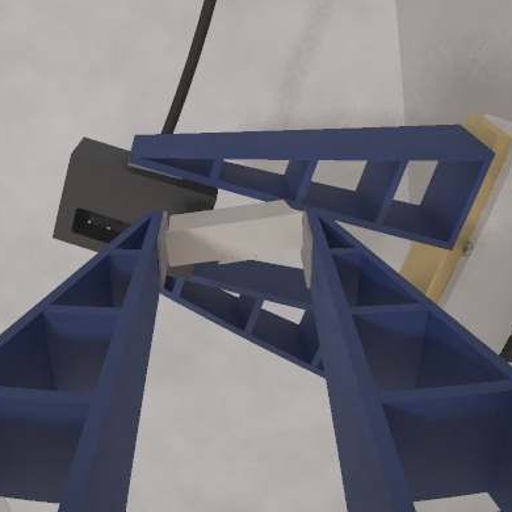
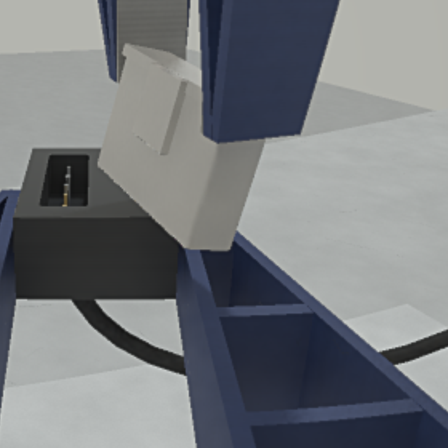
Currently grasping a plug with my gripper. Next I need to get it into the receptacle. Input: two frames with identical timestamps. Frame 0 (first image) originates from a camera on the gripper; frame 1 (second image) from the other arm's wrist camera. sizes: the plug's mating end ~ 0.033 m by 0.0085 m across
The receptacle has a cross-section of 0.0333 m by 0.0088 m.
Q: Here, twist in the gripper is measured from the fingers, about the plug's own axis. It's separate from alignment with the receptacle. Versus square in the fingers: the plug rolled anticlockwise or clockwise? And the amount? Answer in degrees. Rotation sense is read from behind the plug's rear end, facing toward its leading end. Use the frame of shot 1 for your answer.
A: Anticlockwise, 7 degrees
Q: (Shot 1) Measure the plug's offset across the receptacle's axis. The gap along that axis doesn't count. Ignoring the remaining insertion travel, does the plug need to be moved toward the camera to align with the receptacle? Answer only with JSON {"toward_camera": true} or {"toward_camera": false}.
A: {"toward_camera": false}
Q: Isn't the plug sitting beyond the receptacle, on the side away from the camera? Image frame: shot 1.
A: No
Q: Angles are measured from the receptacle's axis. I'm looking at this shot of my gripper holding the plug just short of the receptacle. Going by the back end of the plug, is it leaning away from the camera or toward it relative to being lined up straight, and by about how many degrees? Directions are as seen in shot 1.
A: Toward the camera, 15°
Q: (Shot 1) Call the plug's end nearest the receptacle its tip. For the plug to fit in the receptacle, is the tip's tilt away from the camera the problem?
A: Yes
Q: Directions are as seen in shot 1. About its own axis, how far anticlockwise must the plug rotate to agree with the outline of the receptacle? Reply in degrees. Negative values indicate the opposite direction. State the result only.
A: -24
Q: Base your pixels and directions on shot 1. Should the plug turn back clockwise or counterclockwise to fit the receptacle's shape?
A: clockwise
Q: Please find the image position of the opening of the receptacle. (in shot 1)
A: (126, 236)
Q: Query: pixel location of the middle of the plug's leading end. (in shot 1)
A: (229, 221)
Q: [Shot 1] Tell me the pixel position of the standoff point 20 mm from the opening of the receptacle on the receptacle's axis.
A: (114, 269)
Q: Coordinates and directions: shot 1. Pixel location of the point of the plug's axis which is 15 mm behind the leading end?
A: (233, 233)
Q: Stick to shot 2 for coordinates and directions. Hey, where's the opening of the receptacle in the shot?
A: (66, 177)
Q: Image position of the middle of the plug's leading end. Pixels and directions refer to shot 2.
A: (157, 204)
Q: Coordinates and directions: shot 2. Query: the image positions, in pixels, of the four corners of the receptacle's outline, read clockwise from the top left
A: (49, 154), (89, 154), (87, 206), (38, 206)
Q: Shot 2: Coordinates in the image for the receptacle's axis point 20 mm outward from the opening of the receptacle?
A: (65, 79)
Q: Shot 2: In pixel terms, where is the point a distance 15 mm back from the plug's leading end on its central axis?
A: (183, 119)
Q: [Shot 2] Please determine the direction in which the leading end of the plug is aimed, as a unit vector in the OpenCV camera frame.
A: [-0.25, 0.95, 0.20]
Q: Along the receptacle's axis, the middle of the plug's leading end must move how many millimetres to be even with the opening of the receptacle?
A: 4.1 mm
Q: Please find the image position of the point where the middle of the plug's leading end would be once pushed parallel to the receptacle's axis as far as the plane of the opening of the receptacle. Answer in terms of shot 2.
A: (157, 227)
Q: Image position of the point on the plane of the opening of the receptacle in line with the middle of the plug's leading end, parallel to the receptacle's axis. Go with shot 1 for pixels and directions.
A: (229, 215)
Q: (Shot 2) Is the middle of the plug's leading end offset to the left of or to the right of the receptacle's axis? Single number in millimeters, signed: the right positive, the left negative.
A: +16.5
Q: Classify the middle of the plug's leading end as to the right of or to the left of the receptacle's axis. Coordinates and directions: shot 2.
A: Right
